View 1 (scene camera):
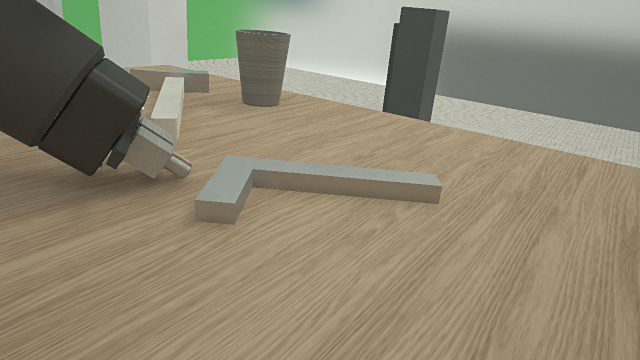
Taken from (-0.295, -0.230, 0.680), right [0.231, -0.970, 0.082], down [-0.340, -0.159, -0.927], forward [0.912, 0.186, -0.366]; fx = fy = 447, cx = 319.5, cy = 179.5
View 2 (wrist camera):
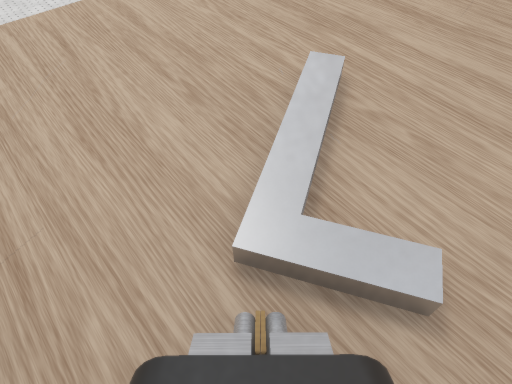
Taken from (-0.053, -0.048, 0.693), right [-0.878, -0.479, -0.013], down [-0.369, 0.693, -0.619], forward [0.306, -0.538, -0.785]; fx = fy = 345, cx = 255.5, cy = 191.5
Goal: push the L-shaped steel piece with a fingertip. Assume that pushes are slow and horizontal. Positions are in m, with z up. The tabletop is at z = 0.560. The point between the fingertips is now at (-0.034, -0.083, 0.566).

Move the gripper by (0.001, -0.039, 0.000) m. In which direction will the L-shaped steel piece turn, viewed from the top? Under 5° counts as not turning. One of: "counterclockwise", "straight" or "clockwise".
straight
